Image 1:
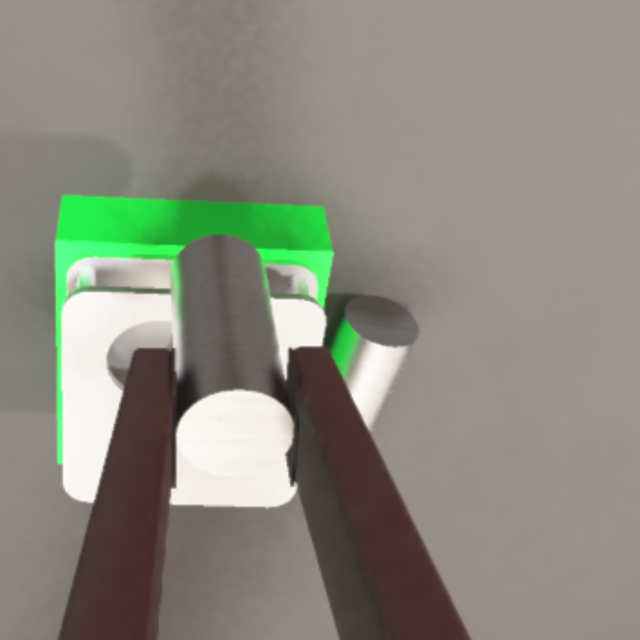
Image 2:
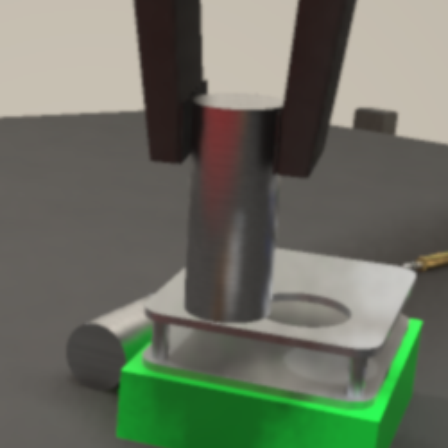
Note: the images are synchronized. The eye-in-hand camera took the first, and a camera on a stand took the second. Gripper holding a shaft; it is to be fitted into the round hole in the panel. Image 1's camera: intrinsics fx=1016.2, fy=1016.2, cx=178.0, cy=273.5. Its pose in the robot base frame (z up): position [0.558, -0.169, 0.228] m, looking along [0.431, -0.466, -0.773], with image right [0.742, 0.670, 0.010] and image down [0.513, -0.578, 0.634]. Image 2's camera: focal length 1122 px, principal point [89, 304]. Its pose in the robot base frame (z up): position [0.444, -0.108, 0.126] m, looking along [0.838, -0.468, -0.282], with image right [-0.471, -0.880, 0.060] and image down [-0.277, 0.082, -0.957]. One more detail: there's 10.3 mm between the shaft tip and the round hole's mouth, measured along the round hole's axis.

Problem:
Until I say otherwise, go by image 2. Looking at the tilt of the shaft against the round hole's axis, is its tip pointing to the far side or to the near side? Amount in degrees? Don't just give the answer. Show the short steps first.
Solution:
If it were straight, the shaft would be seen about 70° from end-on
It's seen about 70° from end-on
Its back end leans 70 - 70 = 0°
=> 0°
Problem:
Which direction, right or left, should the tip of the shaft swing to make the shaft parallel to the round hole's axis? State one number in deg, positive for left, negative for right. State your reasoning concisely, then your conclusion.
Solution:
Tip at [227, 308]
50 mm back along its center line: [238, 111]
If it were straight, that would be at [242, 111]
The difference has a component of 3.6 px left
At about 4.23 px/mm, that's 3.6 / 4.23 = 0.9 mm
Its back end leans asin(0.9 / 50) = 1° that way, so its tip points right
=> 1
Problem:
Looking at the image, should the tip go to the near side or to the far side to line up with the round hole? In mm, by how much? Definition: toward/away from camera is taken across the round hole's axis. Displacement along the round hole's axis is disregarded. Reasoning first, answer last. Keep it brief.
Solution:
Image 2: tip at [227, 308], round hole at [301, 309]
Image 1: tip at [217, 274], round hole at [159, 363]
Let g be the gap along the axis, d the offset away from image 2's camera, and s the offset to the right in image 2
s ≈ -19.6 mm
In image 2 it looks -1.5 mm out along the axis: 0.94 g + 0.34 d + 0.01 s = -1.5
In image 1 it looks -20.2 mm out along the axis: 0.64 g + 0.75 d + 0.14 s = -20.2
Solving: g = 10.2 mm, d = -32.0 mm
=> 32.0 mm to the far side
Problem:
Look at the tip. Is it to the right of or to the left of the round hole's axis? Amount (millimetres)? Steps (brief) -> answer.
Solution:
Tip at [227, 308], round hole at [301, 309]
Gap along the axis ≈ 10.3 mm
Pushed straight in, it lands at [224, 345]
Its miss has a component of 73.7 px left
Scale that way ≈ 3.77 px/mm
Offset = 73.7 / 3.77 = 19.5 mm
=> 19.5 mm left
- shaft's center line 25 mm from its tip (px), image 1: [225, 342]
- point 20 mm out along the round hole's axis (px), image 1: [159, 416]
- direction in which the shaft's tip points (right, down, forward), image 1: [-0.03, -0.57, 0.82]
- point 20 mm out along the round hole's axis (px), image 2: [308, 241]
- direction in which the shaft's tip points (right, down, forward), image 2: [-0.01, 0.94, 0.35]
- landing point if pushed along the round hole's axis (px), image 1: [215, 249]
